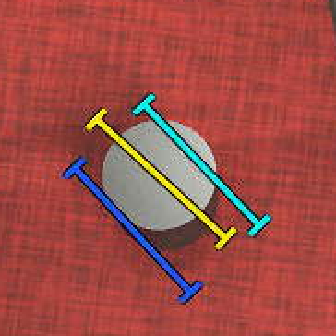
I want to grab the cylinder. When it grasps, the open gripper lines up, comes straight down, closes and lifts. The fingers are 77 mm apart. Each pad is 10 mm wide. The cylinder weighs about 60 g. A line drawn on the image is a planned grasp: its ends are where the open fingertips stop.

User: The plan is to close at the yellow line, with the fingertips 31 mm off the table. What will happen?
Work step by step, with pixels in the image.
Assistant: Open fingertips: (96, 119) and (225, 238)
Way in: clear.
The fingers overlap it by 5 mm from their tips.
Width at the pads: 47 mm
Once gripped, the pads press on it head-on.
Weight: about 60 g
Center of mass: (162, 187), 0 mm horizontally from the middle of where it's gripped
The pads can hold that.
Answer: It's held firmly, and lifts cleanly.
